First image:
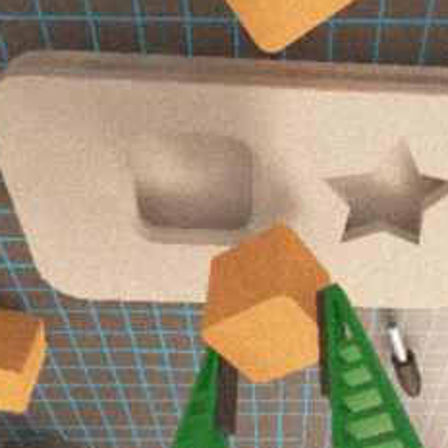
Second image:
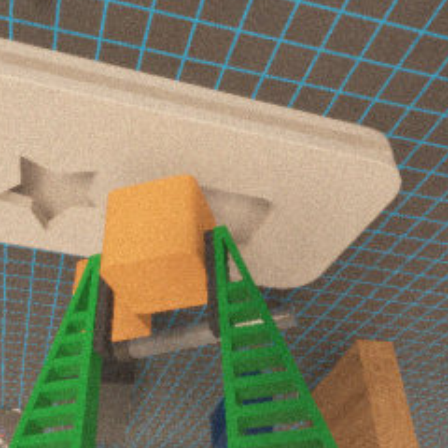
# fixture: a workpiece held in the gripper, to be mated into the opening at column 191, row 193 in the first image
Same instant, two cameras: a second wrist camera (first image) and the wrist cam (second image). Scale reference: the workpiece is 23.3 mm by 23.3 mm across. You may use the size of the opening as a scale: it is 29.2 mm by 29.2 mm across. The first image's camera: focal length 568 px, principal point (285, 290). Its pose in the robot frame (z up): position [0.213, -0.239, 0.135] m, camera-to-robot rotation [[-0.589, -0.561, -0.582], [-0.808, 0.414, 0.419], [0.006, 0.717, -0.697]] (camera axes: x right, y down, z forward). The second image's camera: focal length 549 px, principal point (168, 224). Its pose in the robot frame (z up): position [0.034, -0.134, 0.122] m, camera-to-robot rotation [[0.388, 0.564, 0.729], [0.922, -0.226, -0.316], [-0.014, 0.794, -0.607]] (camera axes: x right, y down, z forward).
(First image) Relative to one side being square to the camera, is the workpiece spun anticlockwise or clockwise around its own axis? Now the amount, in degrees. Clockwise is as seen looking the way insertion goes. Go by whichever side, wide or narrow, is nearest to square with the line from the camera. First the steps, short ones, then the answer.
Across its leading end, its midline runs from (233, 289) to (311, 252)
Square to the camera, that would run from (224, 270) to (318, 272)
So it's rolled about 34° anticlockwise
Answer: Anticlockwise, 34°
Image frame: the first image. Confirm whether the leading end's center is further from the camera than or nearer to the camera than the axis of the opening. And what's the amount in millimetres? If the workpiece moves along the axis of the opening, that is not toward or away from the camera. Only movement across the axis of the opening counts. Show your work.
The first image: leading end at (271, 271), opening at (191, 193)
The second image: leading end at (163, 210), opening at (213, 226)
Let g be the gap along the axis, d the offset away from the first image's camera, and s the offset to the right in the first image
s ≈ 21.1 mm
In the first image it looks 14.7 mm out along the axis: 0.6 g + 0.79 d - 0.1 s = 14.7
In the second image it looks -4.9 mm out along the axis: 0.8 g - 0.54 d - 0.27 s = -4.9
Solving: g = 10.2 mm, d = 13.6 mm
Answer: Further, 13.6 mm
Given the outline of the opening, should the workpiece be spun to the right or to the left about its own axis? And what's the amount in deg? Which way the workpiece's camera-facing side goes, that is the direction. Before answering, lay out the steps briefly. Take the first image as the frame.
Across its leading end, its midline runs from (233, 289) to (311, 252)
Matched to the opening, that would run from (224, 269) to (318, 272)
So it's rolled about 36° to the left
Answer: Right, 36°
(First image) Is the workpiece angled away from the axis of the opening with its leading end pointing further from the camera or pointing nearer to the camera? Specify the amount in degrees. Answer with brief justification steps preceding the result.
If it were straight, the workpiece would be seen about 44° from end-on
It's seen about 44° from end-on
Its rear end leans 44 - 44 = 0°
Answer: 0°
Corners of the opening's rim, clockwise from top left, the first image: (120, 136), (252, 141), (252, 241), (138, 237)
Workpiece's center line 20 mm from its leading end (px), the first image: (270, 333)
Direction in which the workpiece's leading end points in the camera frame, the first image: [-0.01, -0.72, 0.70]
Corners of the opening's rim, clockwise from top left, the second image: (181, 186), (279, 206), (240, 260), (154, 245)
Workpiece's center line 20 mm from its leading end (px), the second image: (161, 275)
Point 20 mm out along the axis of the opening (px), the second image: (216, 284)
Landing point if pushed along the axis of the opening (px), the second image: (164, 181)
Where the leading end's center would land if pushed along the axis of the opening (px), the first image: (272, 244)
